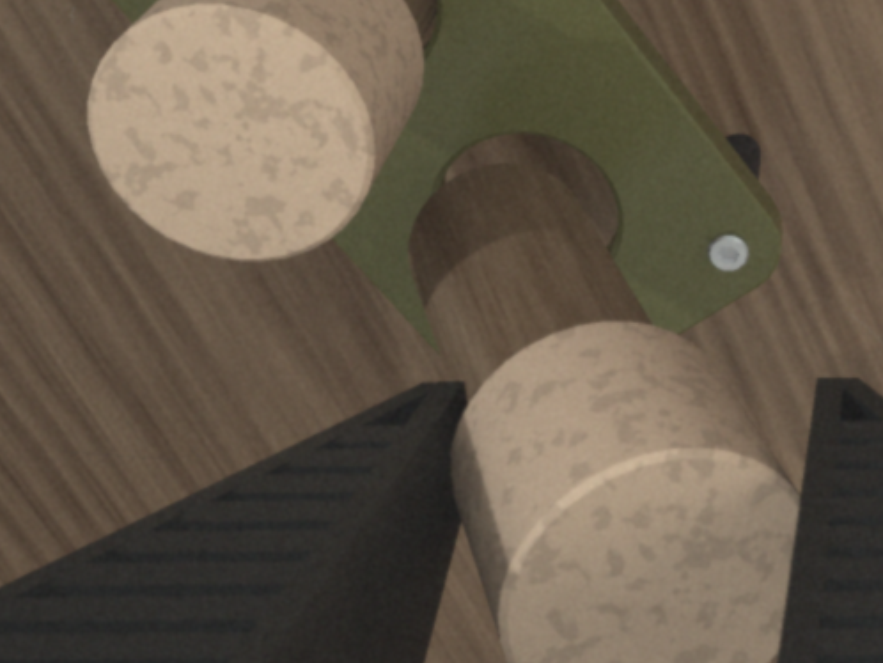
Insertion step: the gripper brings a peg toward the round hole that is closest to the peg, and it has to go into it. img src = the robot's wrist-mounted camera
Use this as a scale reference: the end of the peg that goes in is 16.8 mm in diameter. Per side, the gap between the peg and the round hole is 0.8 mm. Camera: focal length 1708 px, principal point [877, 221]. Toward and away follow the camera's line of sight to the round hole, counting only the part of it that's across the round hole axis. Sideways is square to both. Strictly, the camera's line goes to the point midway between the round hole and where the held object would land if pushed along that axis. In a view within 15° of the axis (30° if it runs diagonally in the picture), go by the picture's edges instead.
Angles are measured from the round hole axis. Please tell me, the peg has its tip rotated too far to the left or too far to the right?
Too far to the left.

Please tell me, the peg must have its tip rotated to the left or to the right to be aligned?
To the right.

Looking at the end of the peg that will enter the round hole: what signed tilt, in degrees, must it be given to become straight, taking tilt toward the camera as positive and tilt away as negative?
9°

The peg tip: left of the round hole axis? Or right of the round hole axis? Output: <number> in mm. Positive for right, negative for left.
-1.5

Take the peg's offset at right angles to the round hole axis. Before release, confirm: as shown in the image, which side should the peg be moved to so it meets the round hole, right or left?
Right

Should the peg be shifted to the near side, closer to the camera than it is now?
No

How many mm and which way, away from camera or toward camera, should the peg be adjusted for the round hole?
3.0 mm away from the camera.
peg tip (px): [499, 246]
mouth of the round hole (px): [526, 219]
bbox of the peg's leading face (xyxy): [408, 163, 588, 325]
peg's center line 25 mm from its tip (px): [559, 371]
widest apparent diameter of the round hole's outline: 184 px
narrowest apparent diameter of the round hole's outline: 159 px
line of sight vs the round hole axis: 28°
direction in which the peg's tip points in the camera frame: [-0.38, -0.40, 0.84]
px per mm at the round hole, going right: 10.1
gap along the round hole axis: 12.5 mm
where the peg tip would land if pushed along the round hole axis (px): [521, 188]
